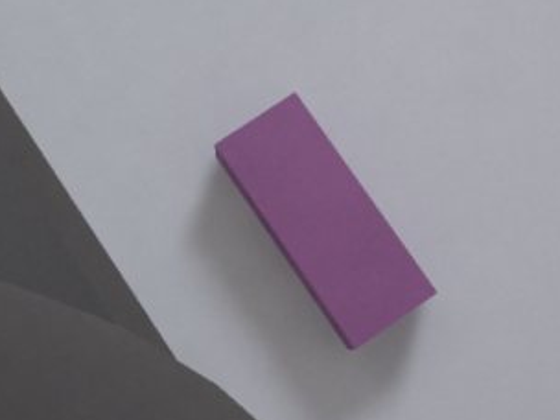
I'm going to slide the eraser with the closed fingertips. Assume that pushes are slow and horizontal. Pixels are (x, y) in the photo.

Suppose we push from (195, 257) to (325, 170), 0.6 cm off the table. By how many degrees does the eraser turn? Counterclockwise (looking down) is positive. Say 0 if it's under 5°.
-39
